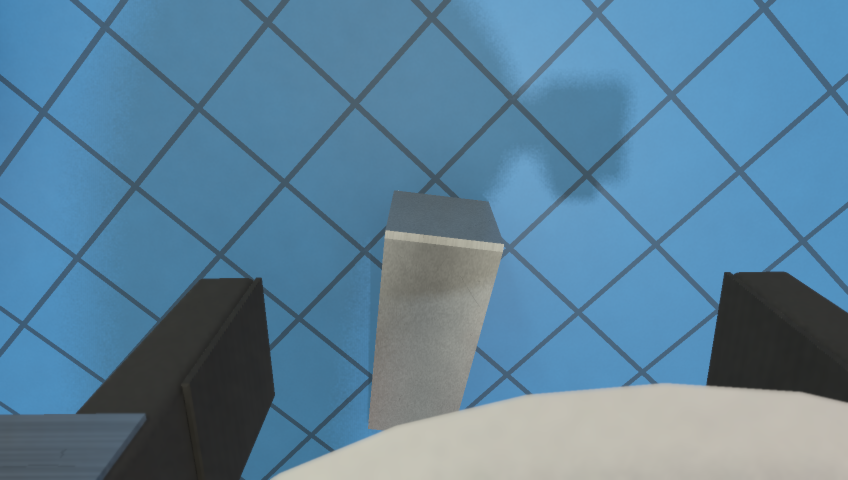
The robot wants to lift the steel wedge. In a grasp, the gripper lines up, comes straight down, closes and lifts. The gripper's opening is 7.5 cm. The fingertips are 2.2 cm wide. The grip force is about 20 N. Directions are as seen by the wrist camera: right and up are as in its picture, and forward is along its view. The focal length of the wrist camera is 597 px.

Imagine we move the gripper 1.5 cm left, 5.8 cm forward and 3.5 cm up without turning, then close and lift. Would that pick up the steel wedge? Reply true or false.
false

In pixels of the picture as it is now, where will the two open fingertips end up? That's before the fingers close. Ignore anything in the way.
(271, 171) and (552, 167)

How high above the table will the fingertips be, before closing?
1.3 cm
